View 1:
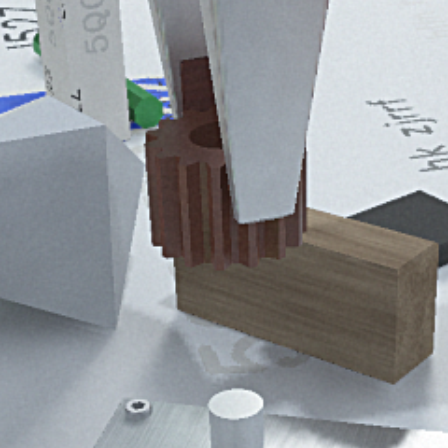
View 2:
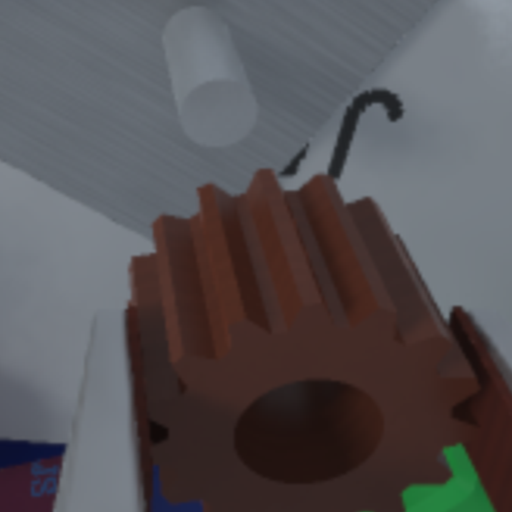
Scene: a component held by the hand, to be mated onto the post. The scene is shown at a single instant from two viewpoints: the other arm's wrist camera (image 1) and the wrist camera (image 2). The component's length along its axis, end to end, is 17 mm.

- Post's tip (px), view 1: (235, 403)
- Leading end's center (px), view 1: (228, 233)
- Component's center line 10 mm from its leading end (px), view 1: (226, 177)
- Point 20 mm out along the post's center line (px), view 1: (231, 305)
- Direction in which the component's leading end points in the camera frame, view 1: [0.08, 0.80, 0.60]
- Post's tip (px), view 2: (218, 113)
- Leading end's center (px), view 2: (264, 285)
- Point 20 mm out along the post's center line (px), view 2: (245, 205)
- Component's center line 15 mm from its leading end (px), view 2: (301, 410)
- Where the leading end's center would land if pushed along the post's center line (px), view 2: (214, 112)
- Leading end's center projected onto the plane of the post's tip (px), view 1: (235, 402)
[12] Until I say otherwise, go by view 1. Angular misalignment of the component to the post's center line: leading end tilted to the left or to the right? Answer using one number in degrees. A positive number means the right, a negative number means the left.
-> 0
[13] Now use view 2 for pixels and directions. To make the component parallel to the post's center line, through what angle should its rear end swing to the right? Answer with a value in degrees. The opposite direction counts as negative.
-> 0
